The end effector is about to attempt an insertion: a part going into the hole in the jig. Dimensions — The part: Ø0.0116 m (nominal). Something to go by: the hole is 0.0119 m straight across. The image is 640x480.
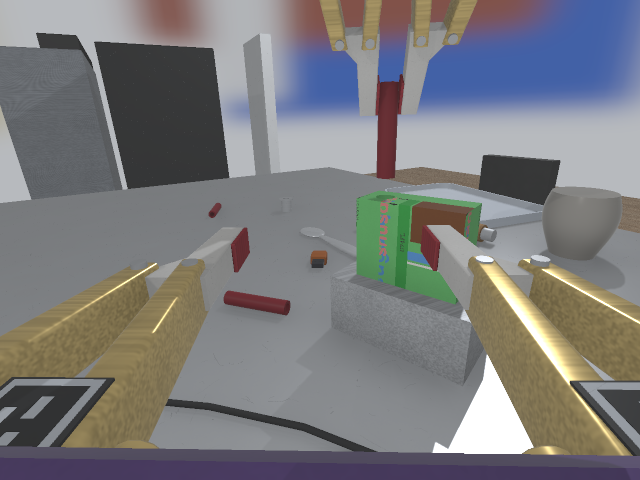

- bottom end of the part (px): (385, 177)
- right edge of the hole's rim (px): (394, 196)
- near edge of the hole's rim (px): (385, 198)
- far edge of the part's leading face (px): (385, 176)
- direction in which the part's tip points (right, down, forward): [0.03, 0.95, 0.32]
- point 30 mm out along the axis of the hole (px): (387, 148)
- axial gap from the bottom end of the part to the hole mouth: 12 mm
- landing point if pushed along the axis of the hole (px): (385, 196)
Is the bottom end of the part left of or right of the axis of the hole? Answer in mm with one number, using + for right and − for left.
0
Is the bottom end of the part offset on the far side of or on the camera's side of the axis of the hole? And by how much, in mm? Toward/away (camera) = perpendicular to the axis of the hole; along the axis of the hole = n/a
Unclear from this view: somewhere between 4 mm to the camera's side and 8 mm to the far side. I'd look again from closer, or from another side.
